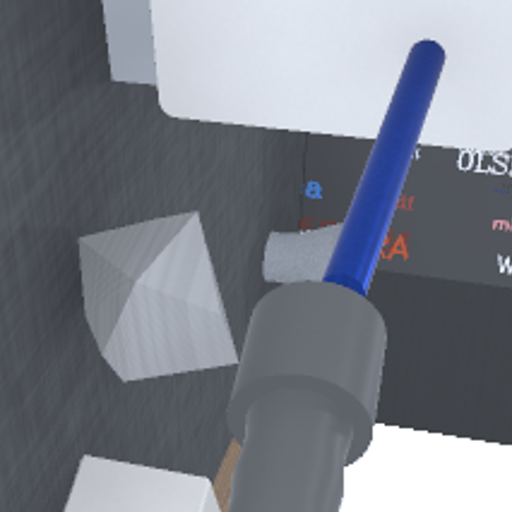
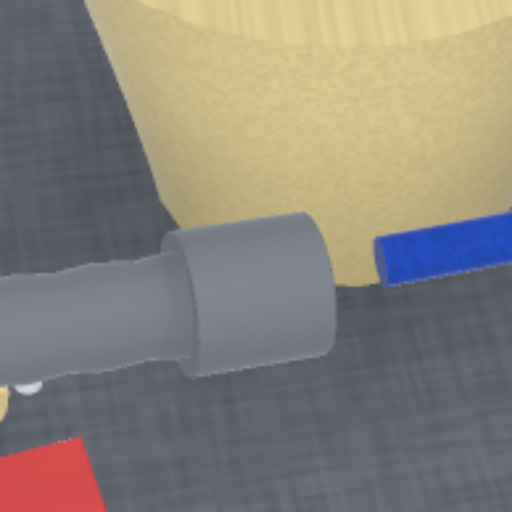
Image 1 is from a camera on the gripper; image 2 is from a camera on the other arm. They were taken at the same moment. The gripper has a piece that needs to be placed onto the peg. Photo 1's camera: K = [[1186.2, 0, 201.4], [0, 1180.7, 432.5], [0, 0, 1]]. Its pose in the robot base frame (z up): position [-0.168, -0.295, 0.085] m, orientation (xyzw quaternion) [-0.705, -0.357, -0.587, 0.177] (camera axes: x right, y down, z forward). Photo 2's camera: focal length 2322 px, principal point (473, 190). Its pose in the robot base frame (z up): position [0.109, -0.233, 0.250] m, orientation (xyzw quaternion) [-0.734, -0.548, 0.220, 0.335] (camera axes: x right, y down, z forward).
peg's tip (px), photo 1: (342, 292)
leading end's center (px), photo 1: (318, 331)
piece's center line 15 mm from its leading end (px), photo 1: (300, 420)
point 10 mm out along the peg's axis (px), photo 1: (324, 342)
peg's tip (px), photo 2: (380, 262)
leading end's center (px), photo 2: (314, 283)
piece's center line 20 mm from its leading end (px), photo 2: (144, 310)
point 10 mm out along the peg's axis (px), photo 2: (296, 278)
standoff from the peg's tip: 7.9 mm
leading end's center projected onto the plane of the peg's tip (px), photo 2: (380, 270)
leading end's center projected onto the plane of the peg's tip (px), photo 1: (332, 292)

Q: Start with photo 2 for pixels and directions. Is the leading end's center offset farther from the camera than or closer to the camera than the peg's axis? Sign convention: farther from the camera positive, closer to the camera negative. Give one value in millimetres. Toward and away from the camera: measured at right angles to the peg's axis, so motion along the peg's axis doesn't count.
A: 0.8

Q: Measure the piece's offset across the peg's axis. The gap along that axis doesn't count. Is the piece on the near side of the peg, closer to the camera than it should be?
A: No

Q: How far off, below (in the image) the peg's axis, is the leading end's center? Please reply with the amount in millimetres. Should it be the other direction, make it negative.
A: 0.9

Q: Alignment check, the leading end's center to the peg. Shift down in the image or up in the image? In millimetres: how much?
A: 0.9 mm up

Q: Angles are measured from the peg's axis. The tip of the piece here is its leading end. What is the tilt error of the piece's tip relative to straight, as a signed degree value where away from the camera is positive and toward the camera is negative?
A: +6°

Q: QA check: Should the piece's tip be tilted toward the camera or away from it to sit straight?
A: The tip should be tilted 6° toward the camera.

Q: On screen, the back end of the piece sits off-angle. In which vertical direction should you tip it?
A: Down

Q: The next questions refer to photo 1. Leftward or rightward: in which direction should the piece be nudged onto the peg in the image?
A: Rightward

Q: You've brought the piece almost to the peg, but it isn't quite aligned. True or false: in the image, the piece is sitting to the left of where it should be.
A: True
